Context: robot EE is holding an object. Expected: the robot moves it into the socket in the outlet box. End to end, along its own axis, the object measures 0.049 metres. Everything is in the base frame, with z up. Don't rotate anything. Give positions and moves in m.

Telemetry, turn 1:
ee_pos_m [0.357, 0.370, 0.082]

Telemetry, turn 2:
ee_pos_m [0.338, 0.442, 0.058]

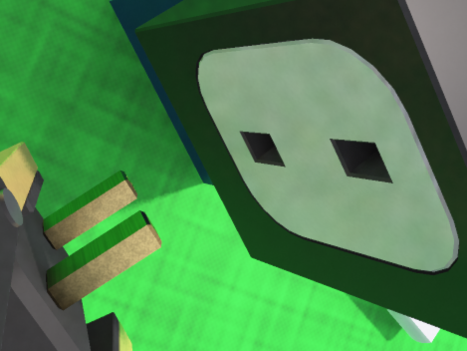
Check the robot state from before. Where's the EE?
[0.338, 0.442, 0.058]

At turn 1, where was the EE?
[0.357, 0.370, 0.082]
